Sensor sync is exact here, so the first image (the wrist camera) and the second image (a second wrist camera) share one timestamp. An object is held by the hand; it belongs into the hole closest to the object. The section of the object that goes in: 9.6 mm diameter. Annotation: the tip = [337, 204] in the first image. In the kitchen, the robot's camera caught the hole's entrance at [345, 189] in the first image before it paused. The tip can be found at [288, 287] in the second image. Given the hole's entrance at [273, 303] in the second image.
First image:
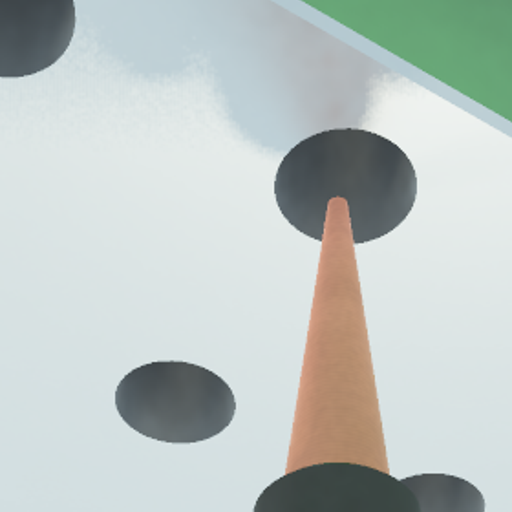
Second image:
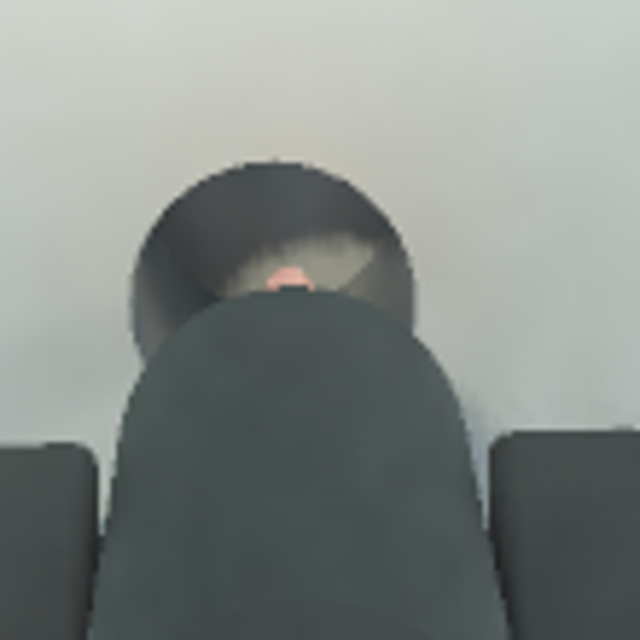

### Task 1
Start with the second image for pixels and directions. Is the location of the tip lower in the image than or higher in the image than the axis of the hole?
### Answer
higher
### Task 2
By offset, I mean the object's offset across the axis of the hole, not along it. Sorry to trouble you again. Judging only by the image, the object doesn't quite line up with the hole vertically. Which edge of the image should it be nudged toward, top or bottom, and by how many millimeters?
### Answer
Bottom, 1.0 mm
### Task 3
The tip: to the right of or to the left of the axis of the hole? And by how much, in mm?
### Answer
right, 0.7 mm
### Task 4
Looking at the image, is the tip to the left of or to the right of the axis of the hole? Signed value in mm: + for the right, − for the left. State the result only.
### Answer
0.7
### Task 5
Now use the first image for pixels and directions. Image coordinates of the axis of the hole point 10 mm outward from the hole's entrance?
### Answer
[345, 261]
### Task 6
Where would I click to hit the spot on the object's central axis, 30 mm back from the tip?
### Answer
[337, 440]
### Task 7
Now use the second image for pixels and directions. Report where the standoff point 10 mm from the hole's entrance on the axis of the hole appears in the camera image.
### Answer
[273, 342]
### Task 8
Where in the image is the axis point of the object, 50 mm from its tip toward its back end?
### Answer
[294, 526]
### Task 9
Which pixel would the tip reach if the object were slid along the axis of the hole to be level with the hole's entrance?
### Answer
[288, 283]
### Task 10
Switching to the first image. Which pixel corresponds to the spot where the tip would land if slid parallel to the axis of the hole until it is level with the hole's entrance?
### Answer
[337, 197]
